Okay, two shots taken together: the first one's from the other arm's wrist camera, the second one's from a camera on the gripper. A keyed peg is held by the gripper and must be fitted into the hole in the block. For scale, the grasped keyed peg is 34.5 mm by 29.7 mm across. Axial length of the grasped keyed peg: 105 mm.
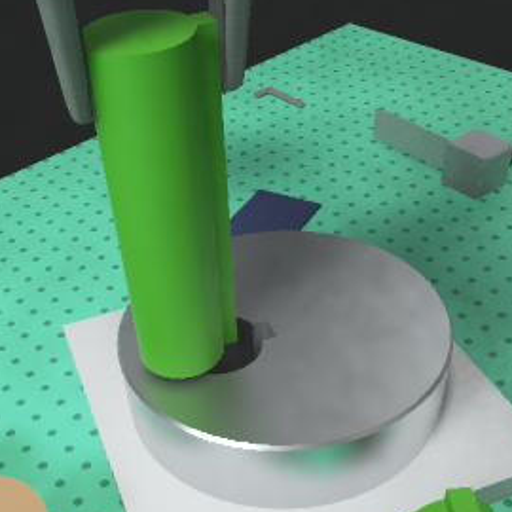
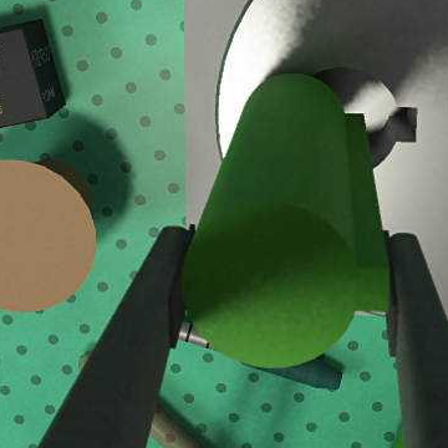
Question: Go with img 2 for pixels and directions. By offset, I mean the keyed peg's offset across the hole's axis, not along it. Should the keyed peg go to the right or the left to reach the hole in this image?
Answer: The right
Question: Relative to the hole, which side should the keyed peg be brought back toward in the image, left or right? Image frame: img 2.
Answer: Right
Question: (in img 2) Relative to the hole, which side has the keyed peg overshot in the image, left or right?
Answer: Left
